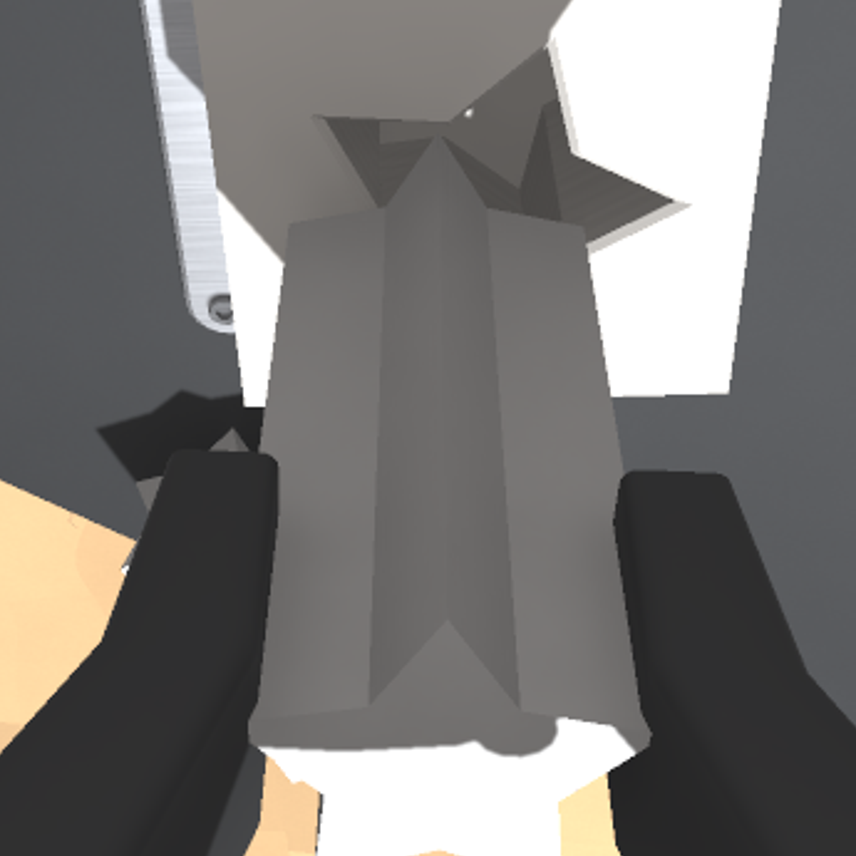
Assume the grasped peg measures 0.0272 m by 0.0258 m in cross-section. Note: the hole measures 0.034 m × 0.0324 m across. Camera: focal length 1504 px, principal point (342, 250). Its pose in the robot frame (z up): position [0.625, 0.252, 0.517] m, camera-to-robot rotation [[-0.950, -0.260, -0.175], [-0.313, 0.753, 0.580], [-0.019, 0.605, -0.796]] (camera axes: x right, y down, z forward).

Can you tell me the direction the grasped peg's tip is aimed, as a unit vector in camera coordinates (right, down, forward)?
[0.04, -0.56, 0.82]

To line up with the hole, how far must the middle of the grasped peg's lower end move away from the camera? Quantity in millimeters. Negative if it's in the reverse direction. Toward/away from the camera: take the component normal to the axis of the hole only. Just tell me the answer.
-3

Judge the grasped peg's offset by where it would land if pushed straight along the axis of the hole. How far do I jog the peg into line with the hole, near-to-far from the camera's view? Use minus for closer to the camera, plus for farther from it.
-3 mm

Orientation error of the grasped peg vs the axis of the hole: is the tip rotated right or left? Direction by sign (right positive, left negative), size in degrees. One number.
+1

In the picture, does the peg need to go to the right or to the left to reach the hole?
It needs to go to the right.

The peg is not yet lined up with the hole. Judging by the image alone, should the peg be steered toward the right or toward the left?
Toward the right

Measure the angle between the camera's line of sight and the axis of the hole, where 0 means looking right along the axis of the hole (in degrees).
36°

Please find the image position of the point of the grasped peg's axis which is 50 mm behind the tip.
(440, 693)

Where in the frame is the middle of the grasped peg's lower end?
(434, 264)

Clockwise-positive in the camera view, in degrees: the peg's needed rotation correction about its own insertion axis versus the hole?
16°

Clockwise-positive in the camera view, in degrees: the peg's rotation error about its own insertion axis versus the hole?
-16°

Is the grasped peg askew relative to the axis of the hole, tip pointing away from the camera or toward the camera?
away

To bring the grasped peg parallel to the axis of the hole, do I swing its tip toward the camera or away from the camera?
toward

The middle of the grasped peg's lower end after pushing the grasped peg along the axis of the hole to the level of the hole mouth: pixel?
(433, 245)

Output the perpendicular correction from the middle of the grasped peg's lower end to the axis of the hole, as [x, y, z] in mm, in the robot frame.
[-3.2, -5.2, 0.0]

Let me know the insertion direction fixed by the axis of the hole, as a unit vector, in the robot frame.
[0.00, 0.00, -1.00]

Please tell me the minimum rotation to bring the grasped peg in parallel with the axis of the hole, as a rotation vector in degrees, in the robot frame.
[-2, -2, 0]

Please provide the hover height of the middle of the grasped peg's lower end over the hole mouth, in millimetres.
3 mm

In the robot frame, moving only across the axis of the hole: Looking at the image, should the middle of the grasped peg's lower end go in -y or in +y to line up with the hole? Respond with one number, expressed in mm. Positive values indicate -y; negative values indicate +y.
+5

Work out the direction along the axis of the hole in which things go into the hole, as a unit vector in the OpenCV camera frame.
[0.02, -0.61, 0.80]

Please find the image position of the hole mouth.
(485, 212)
